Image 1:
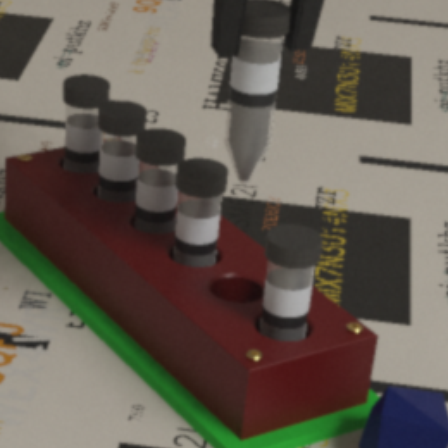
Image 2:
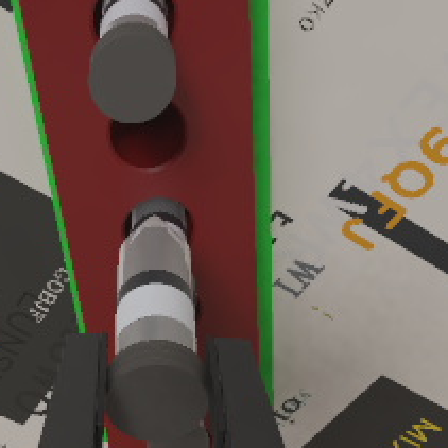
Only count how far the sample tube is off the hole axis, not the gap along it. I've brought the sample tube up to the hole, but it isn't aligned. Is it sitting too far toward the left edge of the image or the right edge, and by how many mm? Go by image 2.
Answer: The right edge, 1.4 mm
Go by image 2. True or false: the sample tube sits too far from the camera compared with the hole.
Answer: True
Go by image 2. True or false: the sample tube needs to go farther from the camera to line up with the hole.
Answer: False
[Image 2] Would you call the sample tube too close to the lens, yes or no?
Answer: No
